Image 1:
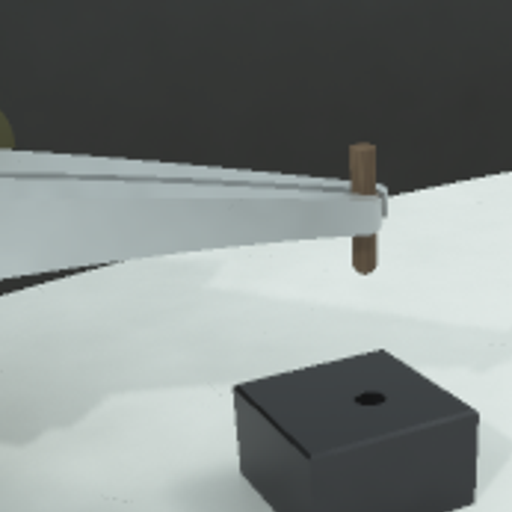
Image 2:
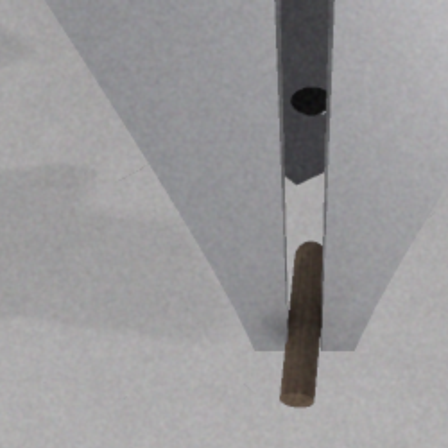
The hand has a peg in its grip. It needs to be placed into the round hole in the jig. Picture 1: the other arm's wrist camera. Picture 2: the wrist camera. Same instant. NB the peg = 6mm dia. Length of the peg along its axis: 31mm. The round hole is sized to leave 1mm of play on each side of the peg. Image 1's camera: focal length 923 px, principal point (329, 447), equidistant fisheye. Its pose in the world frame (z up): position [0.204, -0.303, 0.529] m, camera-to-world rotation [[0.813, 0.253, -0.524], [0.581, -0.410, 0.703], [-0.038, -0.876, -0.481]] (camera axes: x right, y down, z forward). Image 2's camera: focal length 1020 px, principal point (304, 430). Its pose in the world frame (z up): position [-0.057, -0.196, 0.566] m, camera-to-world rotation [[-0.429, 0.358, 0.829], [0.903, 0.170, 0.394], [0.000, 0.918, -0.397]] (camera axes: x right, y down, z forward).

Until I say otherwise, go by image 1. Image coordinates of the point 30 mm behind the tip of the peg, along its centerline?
(362, 153)
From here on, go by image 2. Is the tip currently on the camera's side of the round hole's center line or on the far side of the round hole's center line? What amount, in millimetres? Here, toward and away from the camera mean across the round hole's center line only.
0 mm
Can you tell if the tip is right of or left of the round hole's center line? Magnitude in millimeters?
0 mm
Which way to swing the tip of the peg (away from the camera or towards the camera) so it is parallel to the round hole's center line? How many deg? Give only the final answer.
Away, 1 deg
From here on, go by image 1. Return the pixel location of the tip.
(364, 273)
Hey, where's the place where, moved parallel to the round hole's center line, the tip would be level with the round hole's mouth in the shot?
(367, 398)
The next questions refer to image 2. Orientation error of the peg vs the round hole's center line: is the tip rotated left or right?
Right
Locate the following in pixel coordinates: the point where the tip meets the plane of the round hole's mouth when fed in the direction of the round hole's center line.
(311, 100)
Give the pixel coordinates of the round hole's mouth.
(311, 101)
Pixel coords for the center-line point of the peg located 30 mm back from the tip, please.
(297, 392)
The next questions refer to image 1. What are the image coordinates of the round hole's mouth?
(369, 398)
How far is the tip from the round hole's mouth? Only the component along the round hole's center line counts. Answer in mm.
33 mm
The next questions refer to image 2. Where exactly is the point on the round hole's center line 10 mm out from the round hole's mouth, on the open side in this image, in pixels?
(311, 142)
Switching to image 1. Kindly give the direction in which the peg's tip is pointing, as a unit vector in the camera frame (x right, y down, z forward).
[0.03, 0.83, 0.56]
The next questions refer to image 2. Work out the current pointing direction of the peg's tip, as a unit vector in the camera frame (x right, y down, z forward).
[0.09, -0.92, 0.38]
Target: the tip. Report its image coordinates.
(312, 243)
